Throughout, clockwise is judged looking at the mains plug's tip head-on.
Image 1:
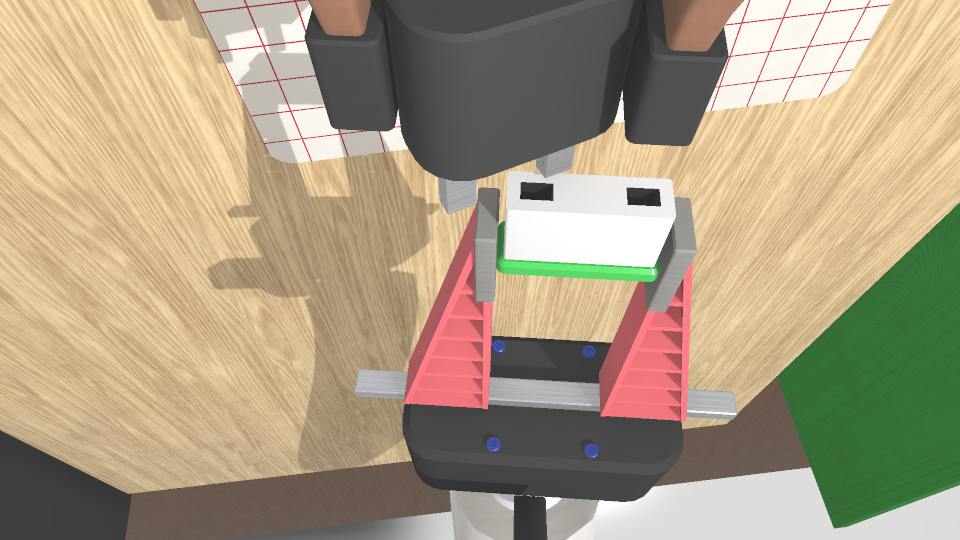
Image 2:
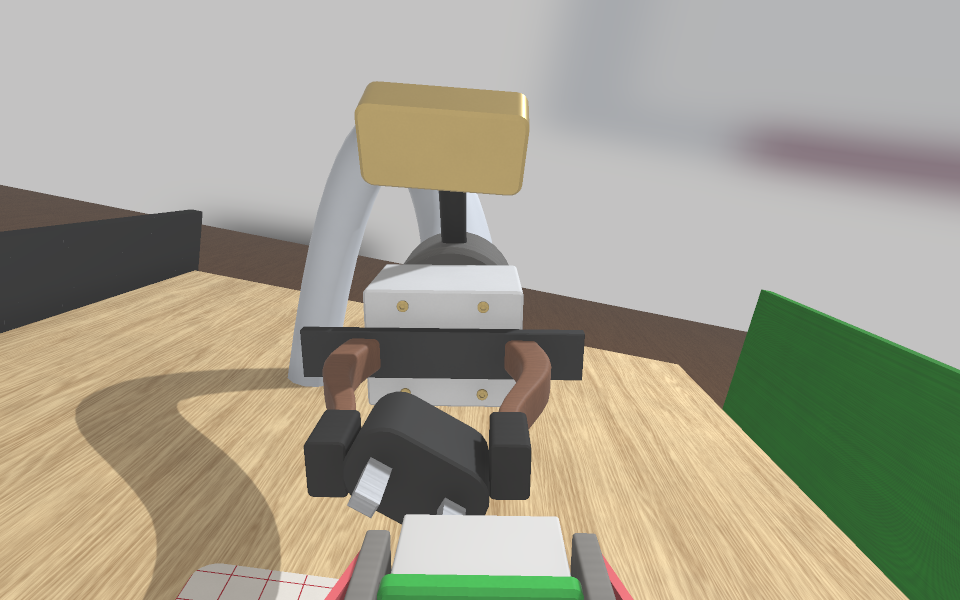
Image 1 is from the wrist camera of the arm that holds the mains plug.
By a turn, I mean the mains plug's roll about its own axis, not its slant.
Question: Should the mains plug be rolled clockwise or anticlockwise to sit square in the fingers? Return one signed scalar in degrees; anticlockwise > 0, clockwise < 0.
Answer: +30
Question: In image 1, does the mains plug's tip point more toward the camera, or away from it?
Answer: away
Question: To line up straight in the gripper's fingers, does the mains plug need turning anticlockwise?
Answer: yes
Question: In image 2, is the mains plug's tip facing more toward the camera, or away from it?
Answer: toward
